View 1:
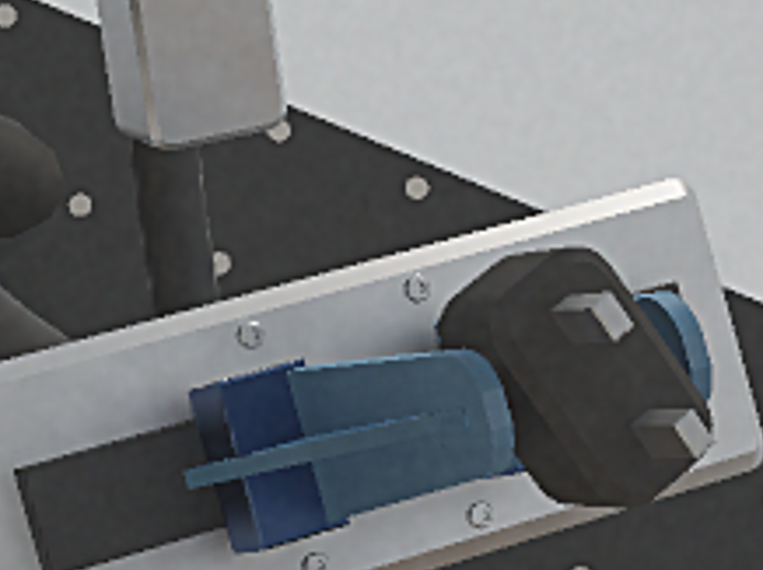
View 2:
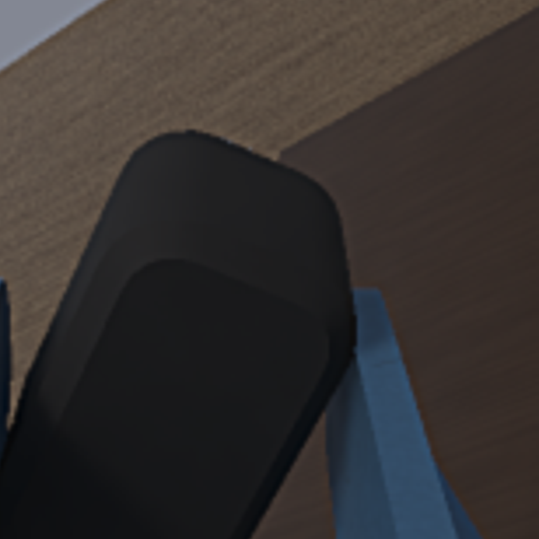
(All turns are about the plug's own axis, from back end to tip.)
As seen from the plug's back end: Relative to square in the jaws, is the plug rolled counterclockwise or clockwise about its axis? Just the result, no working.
clockwise
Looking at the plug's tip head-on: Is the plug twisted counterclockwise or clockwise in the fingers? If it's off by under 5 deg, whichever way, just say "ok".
counterclockwise
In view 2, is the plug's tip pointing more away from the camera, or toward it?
away
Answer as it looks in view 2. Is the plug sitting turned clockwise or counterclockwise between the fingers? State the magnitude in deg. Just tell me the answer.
22.3 deg clockwise
